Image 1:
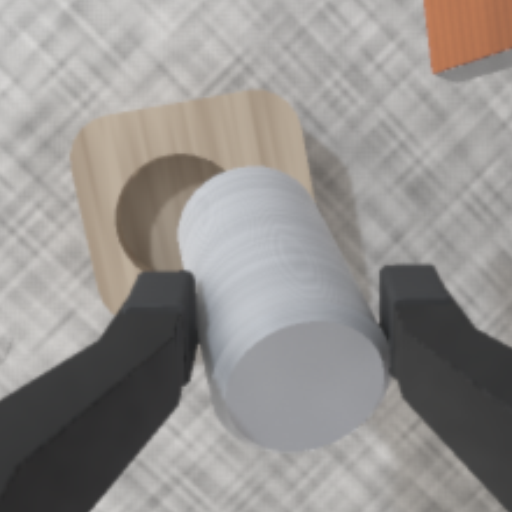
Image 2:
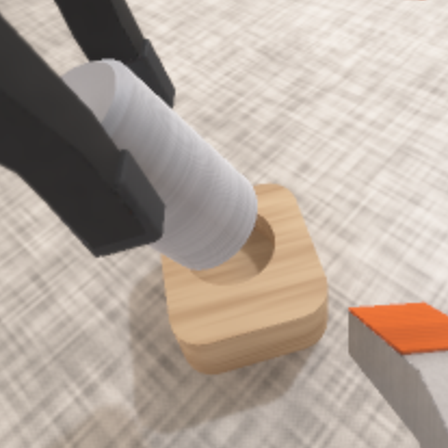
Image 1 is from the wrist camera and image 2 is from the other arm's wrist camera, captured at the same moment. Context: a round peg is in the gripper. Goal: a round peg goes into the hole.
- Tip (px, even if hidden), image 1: [248, 227]
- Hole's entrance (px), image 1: [182, 219]
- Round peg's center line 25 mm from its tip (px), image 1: [270, 290]
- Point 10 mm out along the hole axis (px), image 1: [180, 222]
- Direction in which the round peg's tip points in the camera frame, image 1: [-0.24, -0.50, 0.83]
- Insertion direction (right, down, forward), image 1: [-0.12, -0.12, 0.99]
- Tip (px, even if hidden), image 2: [214, 221]
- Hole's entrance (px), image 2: [229, 244]
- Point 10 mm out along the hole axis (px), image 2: [225, 226]
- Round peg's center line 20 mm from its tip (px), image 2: [171, 189]
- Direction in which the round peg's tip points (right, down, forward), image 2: [0.46, 0.50, 0.74]
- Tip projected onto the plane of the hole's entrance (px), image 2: [230, 282]
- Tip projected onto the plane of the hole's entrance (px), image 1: [243, 219]

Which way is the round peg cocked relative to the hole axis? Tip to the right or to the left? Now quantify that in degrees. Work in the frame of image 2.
25° right

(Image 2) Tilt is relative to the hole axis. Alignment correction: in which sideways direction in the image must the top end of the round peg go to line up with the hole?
Right

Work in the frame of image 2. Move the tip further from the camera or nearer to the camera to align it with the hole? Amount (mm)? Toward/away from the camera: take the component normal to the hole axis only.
14.4 mm further

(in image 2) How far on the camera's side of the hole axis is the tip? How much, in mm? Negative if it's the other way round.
+14.4

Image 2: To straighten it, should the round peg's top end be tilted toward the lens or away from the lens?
Away from the lens, 4 degrees.

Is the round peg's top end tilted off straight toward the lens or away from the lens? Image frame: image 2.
Toward the lens, 4 degrees.

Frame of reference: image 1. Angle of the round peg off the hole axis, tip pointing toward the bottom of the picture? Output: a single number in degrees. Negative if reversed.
-24
